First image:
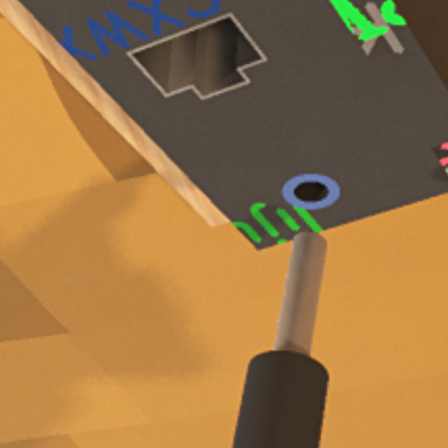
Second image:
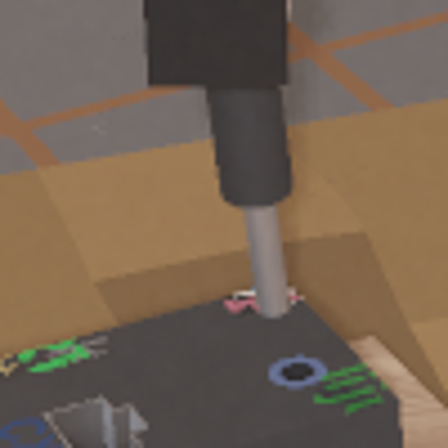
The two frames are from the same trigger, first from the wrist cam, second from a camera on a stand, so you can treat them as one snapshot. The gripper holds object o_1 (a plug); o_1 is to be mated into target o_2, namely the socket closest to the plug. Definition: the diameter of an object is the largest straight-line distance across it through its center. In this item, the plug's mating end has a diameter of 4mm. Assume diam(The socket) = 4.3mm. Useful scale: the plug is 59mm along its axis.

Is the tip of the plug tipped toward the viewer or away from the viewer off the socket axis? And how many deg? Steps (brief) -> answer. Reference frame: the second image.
If it were straight, the plug would be seen about 61° from end-on
It's seen about 53° from end-on
Its rear end leans 61 - 53 = 8° toward the viewer, so its tip points away from the viewer
So: away, 8°
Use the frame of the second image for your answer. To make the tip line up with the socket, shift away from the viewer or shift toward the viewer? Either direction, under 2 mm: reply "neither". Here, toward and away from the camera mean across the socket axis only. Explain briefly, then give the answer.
The second image: tip at (274, 310), socket at (297, 372)
The first image: tip at (311, 238), socket at (311, 191)
Let g be the gap along the axis, d the offset away from the second image's camera, and s the offset to the right in the second image
s ≈ -2.2 mm
In the second image it looks 7.5 mm out along the axis: 0.87 g + 0.5 d = 7.5
In the first image it looks -0.1 mm across the axis (right is positive): 1.0 d + 0.09 s = -0.1
Solving: g = 8.6 mm, d = 0.1 mm
So: neither
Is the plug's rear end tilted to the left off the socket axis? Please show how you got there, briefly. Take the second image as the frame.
Tip at (274, 310)
30 mm back along its center line: (244, 102)
If it were straight, that would be at (255, 84)
The difference has a component of 11.8 px to the left
At about 8.66 px/mm, that's 11.8 / 8.66 = 1.4 mm
Its rear end leans asin(1.4 / 30) = 3° that way, so its tip points to the right
So: yes
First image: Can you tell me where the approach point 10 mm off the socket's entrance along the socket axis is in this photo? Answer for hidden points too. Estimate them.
(311, 259)
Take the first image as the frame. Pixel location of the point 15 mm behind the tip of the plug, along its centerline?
(292, 348)
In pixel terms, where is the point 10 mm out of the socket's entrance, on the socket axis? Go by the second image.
(291, 299)
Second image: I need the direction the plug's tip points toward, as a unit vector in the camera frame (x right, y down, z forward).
[0.13, 0.85, 0.51]
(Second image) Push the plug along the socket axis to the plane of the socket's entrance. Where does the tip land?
(279, 372)
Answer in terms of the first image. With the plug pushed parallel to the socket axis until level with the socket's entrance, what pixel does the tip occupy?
(310, 180)
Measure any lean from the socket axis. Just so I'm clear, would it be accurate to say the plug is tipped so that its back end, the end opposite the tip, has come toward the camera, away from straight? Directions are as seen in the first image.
Yes
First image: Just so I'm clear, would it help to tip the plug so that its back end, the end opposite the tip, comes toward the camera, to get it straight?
No
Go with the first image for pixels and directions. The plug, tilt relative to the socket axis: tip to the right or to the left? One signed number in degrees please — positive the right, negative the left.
8
